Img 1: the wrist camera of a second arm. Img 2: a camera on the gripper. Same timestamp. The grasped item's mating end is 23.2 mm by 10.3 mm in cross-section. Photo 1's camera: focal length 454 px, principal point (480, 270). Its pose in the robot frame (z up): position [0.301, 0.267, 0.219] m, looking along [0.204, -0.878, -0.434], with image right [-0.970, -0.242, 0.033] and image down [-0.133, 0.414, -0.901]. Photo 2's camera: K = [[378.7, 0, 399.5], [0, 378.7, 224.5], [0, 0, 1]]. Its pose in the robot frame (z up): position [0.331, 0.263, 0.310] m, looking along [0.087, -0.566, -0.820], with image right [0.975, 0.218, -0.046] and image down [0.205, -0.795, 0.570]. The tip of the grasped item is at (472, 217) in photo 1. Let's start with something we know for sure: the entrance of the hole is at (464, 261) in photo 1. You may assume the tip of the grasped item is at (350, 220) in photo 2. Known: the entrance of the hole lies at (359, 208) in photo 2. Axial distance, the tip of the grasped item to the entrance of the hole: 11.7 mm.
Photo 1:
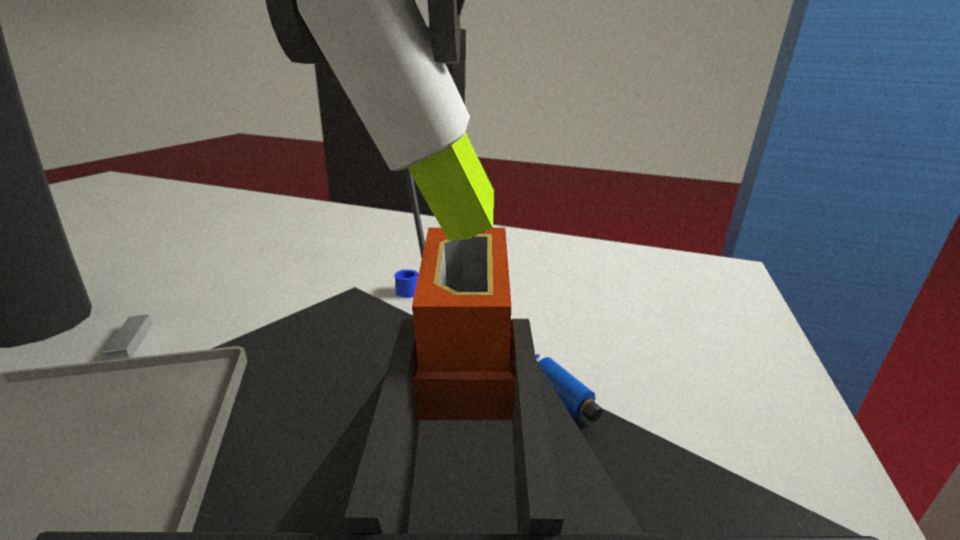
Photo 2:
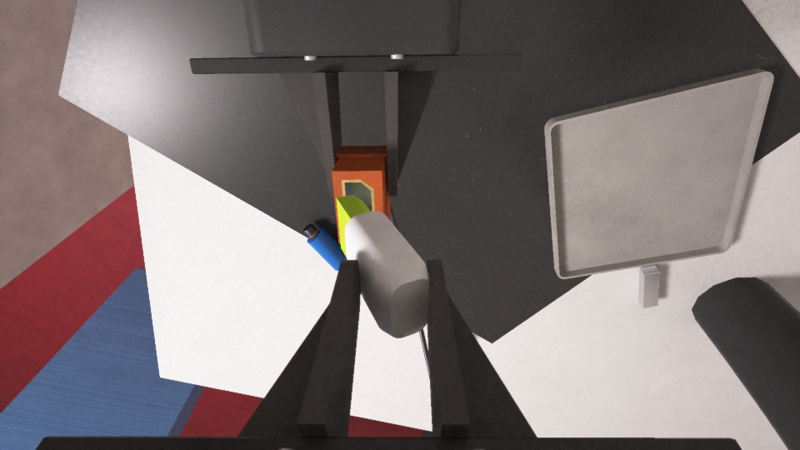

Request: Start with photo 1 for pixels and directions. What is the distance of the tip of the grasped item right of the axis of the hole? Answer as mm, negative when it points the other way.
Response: +2.1
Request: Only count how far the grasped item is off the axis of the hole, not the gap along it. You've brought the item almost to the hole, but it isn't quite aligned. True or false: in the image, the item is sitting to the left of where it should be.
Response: False
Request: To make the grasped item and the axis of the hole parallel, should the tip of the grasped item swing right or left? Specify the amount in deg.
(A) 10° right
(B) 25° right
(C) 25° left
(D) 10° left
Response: C
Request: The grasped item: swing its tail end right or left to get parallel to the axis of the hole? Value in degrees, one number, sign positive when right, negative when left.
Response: +25
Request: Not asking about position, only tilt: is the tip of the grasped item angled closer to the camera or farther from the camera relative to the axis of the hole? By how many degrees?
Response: closer, 8°
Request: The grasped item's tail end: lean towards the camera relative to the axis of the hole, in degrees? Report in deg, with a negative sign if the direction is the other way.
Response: -8
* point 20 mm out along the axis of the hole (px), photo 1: (462, 182)
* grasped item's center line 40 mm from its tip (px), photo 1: (377, 34)
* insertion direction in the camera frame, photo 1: [0.00, 0.83, 0.56]
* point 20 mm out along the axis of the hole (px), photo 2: (353, 229)
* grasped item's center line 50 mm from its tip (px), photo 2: (405, 301)
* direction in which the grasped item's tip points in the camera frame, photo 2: [-0.42, -0.49, 0.76]
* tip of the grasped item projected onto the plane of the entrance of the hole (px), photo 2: (354, 208)
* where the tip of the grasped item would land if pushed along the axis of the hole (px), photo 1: (473, 261)
